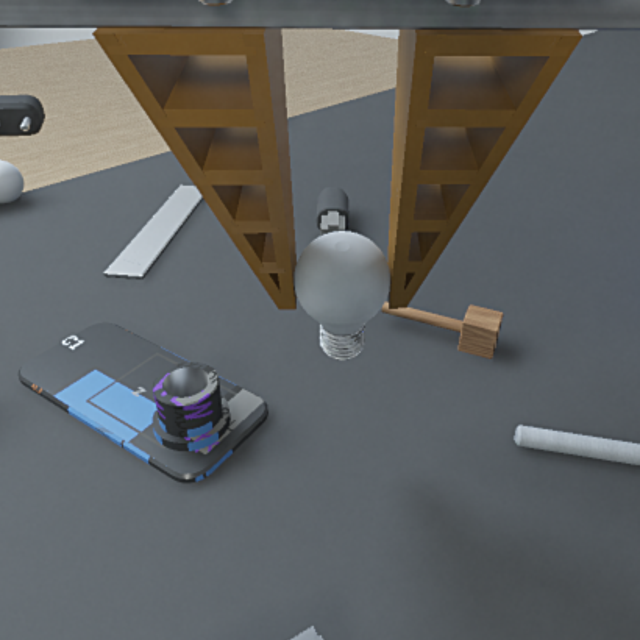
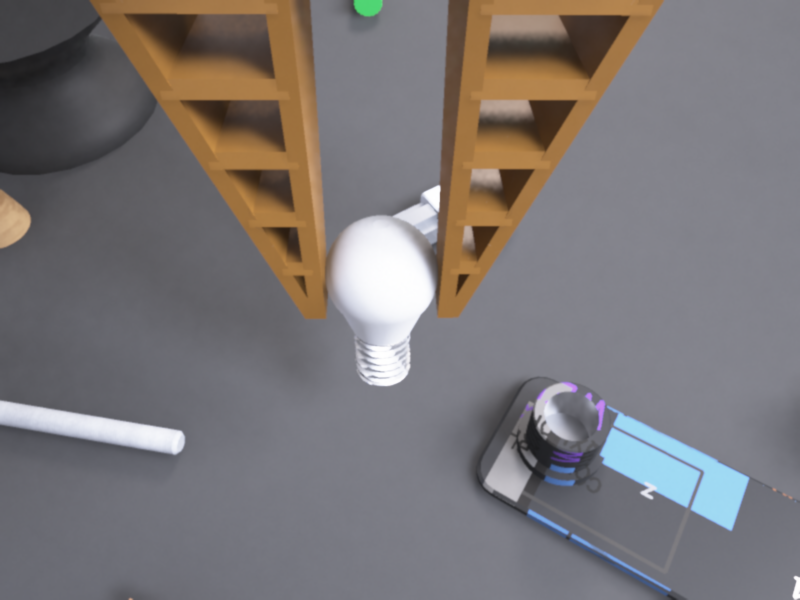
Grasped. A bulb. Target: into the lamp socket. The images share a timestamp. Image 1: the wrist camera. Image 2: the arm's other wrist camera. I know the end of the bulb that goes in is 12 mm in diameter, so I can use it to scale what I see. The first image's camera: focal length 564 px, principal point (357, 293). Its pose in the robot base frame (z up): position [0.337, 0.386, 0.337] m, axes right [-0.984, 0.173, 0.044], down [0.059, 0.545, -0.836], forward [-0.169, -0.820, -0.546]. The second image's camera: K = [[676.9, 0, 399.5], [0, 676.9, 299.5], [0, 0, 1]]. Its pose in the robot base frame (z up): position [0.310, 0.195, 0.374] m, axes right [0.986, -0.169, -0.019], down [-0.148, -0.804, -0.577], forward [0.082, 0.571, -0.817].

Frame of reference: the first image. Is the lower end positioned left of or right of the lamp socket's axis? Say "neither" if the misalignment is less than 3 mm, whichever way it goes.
Right
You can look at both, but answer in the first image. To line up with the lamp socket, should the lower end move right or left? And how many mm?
43.4 mm left
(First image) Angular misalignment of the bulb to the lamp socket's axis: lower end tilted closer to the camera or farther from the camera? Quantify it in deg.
17° farther
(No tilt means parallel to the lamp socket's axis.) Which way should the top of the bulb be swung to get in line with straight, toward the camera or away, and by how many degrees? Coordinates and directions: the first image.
Away from the camera, 17°
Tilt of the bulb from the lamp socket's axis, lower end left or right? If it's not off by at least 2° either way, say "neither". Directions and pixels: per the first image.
Right
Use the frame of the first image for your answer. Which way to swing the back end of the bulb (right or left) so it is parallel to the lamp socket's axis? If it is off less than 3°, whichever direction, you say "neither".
Right
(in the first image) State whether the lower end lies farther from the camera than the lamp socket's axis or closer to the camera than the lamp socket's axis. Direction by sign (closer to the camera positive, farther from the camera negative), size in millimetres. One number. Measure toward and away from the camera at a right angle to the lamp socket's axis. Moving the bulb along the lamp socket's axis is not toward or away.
10.7
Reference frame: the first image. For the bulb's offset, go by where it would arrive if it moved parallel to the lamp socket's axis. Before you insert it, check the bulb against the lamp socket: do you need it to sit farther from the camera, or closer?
Farther
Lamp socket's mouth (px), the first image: (186, 381)
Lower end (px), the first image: (342, 342)
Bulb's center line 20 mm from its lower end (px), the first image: (342, 295)
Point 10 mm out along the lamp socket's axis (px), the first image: (181, 354)
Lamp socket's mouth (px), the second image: (572, 415)
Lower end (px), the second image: (382, 368)
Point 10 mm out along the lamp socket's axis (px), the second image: (580, 396)
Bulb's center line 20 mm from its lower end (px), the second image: (381, 296)
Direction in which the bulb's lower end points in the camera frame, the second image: [-0.01, 0.79, 0.61]
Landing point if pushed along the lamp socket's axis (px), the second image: (385, 406)
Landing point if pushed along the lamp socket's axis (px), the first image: (340, 393)
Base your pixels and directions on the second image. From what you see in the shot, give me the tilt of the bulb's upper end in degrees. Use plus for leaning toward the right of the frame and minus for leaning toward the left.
-2°
